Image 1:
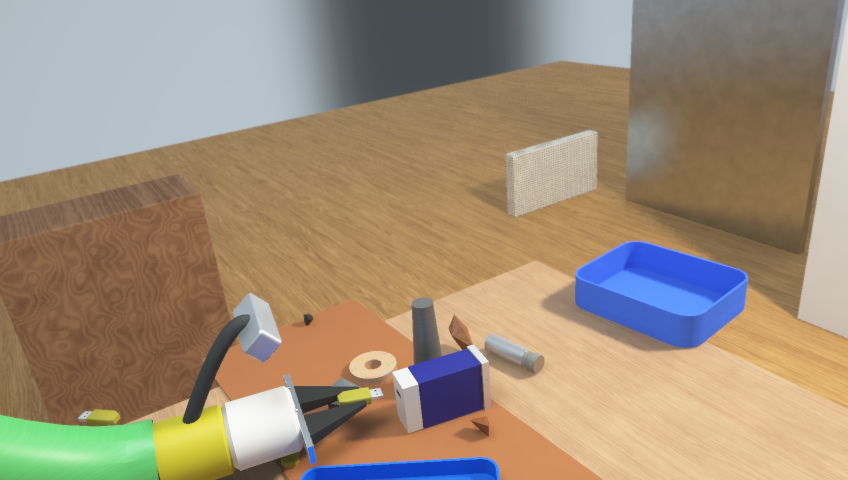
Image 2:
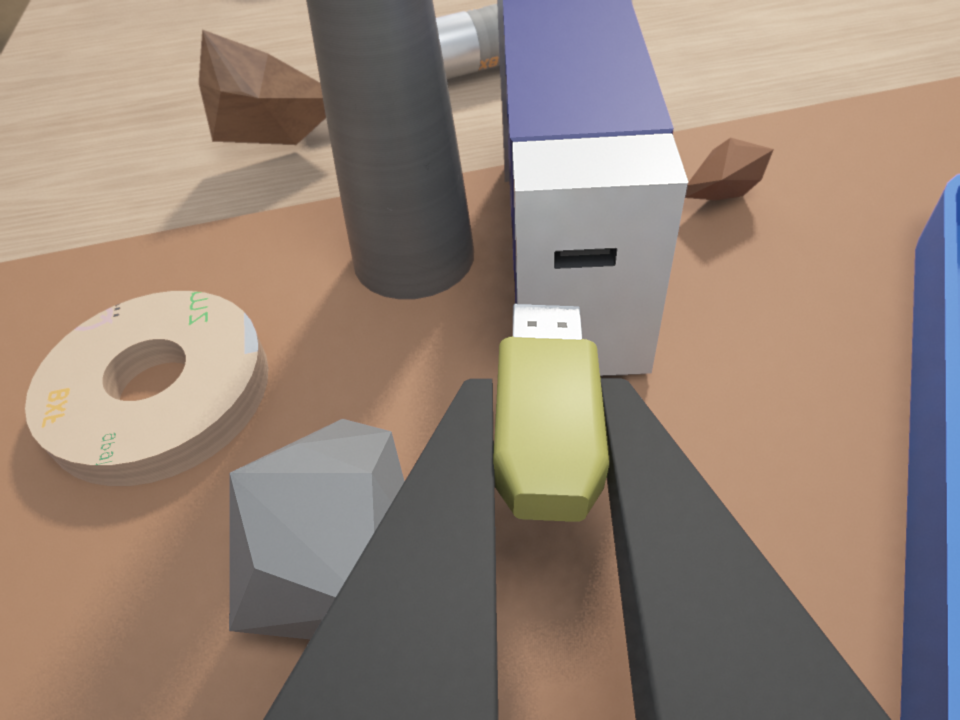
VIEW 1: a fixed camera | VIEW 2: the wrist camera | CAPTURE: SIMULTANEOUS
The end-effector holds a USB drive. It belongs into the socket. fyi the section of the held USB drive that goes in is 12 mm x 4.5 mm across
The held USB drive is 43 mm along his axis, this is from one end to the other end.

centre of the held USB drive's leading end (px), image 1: (381, 393)
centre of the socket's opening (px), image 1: (398, 393)
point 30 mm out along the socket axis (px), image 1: (369, 402)
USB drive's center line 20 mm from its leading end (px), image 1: (361, 396)
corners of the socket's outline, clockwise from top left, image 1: (396, 387), (400, 394), (400, 398), (396, 391)
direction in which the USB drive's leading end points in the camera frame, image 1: [0.95, -0.10, 0.30]
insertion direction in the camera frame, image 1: [0.93, -0.22, 0.30]
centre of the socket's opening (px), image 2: (585, 258)
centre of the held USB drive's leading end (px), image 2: (545, 314)
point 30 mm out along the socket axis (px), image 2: (602, 375)
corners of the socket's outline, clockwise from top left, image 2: (554, 250), (617, 247), (615, 266), (553, 269)
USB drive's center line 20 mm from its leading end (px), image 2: (547, 390)
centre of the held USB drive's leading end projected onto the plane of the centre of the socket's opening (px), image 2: (541, 262)
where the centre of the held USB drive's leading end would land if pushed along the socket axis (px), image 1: (395, 388)

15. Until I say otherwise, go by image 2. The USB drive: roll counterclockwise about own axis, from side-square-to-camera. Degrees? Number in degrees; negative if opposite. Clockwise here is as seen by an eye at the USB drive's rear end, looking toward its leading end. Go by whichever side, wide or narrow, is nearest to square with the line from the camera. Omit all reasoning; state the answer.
-5

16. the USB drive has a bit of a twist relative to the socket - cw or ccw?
cw

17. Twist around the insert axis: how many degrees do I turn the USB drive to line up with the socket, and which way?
4°, counterclockwise

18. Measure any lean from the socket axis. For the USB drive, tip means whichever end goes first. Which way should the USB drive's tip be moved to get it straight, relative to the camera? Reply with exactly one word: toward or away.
toward

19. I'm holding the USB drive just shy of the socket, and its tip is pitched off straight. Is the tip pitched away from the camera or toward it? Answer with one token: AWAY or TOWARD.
AWAY

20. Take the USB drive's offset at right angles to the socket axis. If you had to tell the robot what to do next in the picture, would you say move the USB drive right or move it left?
I'd say move it right.

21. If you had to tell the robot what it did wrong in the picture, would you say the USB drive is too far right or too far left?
I'd say it's too far left.

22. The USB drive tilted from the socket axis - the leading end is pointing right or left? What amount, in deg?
2° right

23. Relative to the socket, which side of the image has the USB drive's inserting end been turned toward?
Right
